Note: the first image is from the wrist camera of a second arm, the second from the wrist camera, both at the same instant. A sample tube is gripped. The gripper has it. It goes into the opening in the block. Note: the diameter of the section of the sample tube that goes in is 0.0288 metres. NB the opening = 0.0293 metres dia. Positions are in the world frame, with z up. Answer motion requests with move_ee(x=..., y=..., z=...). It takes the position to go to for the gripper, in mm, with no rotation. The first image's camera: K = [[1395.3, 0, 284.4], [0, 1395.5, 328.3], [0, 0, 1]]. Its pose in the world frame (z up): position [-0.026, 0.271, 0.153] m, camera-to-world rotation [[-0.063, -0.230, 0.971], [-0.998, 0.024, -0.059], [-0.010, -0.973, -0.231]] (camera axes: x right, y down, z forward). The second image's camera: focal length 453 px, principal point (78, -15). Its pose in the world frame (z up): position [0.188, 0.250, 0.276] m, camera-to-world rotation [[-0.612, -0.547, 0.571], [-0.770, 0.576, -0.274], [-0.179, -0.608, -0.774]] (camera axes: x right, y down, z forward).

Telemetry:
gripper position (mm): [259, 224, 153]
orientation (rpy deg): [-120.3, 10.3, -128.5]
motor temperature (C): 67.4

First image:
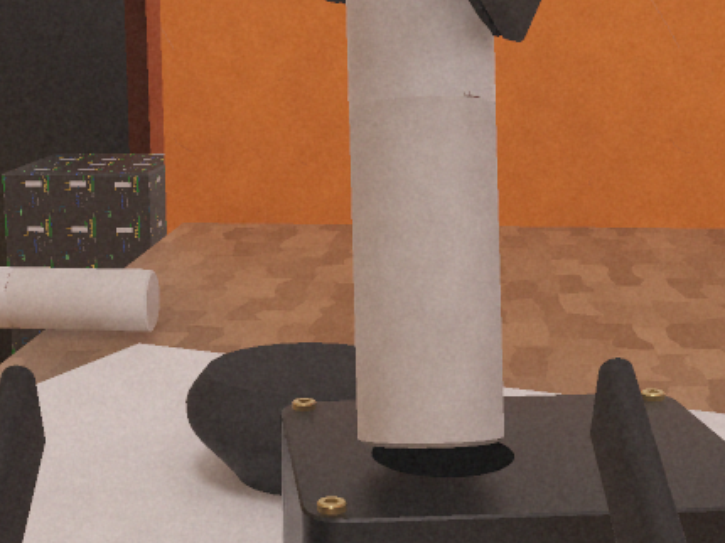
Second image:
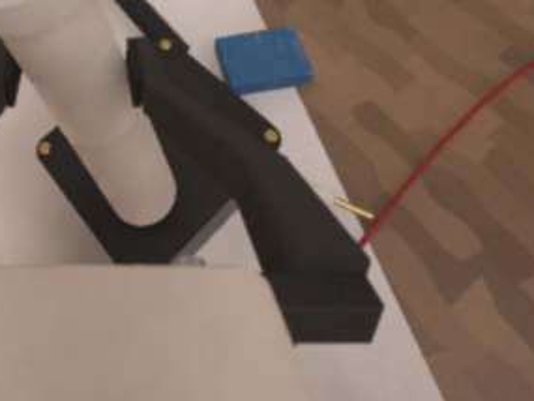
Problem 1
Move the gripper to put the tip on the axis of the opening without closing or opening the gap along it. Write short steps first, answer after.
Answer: Now at [259, 224, 153]
Move by [10, -4, 0]
x: 259 + 10 = 269
y: 224 - 4 = 220
z: 153 + 0 = 153
=> move_ee(x=269, y=220, z=153)
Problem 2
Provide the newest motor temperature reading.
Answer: 67.4 C
